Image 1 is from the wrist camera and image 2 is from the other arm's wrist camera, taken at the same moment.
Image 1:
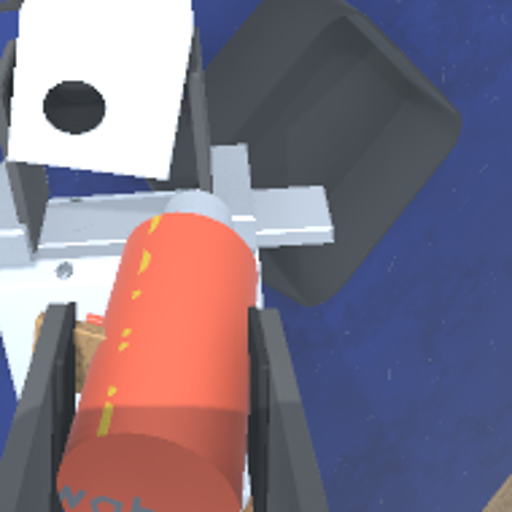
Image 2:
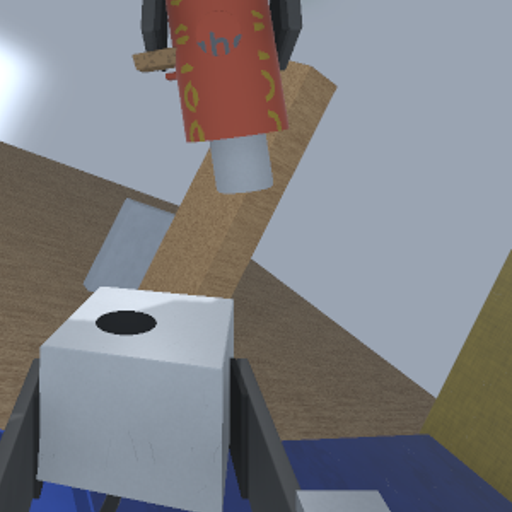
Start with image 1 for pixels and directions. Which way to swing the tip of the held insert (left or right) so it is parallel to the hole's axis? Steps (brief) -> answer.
Tip at (198, 217)
50 mm back along its center line: (153, 467)
If it were straight, that would be at (207, 471)
The difference has a component of 53.9 px left
At about 6.97 px/mm, that's 53.9 / 6.97 = 7.7 mm
Its tail end leans asin(7.7 / 50) = 9° that way, so its tip points right
Final answer: left

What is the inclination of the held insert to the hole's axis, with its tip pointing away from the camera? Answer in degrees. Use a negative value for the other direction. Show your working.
If it were straight, the held insert would be seen about 42° from end-on
It's seen about 42° from end-on
Its tail end leans 42 - 42 = 0°
Final answer: 0
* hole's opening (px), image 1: (74, 107)
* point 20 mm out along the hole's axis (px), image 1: (62, 160)
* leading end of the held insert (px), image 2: (245, 188)
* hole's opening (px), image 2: (126, 322)
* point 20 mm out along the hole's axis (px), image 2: (127, 243)
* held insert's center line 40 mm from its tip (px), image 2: (220, 33)
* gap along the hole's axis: 35.1 mm
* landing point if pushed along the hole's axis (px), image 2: (244, 331)
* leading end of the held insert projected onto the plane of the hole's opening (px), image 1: (194, 114)
